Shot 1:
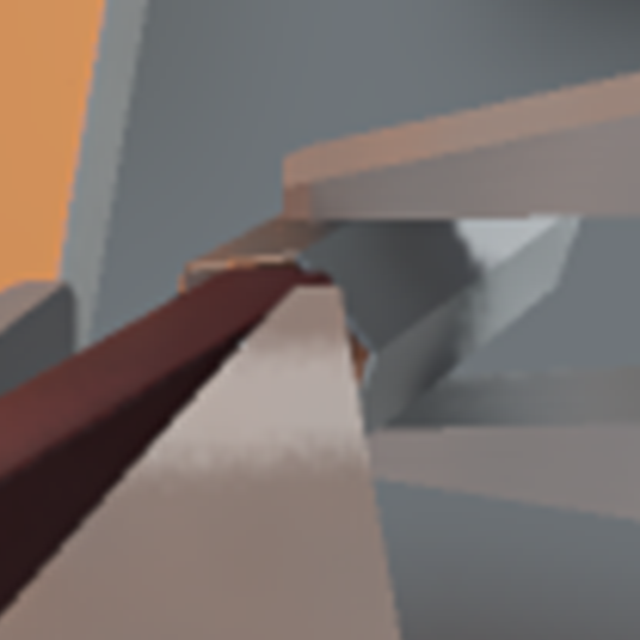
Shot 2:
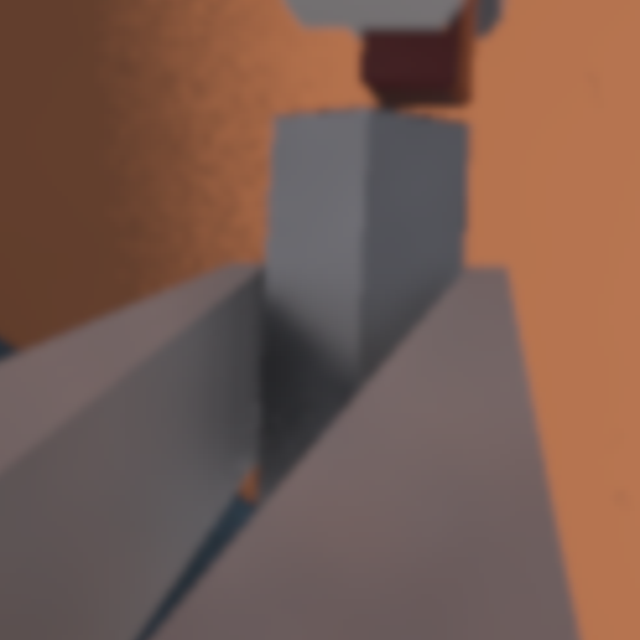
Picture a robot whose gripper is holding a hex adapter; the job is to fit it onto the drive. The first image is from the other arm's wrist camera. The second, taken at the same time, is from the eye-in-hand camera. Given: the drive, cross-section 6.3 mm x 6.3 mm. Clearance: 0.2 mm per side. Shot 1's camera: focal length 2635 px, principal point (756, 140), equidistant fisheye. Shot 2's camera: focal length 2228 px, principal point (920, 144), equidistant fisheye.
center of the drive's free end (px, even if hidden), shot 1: (284, 320)
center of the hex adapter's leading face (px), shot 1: (260, 364)
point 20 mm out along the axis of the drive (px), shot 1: (403, 244)
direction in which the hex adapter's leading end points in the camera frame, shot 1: [-0.21, 0.18, -0.96]
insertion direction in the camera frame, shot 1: [-0.21, 0.18, -0.96]
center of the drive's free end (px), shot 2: (416, 100)
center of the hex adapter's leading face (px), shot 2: (374, 127)
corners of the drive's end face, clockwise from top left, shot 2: (366, 90), (449, 90), (464, 109), (384, 109)
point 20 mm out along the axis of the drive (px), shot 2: (404, 413)
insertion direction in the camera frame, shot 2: [0.00, -0.98, 0.20]
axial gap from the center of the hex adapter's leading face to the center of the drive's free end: 1 mm
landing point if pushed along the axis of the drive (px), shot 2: (375, 107)
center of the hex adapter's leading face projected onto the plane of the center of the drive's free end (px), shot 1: (250, 370)

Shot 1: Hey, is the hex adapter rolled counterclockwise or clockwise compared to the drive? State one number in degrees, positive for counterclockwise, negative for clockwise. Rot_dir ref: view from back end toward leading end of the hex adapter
20

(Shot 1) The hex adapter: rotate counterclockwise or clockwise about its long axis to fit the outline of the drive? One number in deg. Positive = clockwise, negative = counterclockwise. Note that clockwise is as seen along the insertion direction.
20

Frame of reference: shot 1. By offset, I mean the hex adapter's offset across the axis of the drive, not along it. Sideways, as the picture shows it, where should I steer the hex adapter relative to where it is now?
Further right

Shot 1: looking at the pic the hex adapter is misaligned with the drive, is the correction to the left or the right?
to the right

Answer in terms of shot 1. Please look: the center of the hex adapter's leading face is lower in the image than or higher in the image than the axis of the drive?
lower
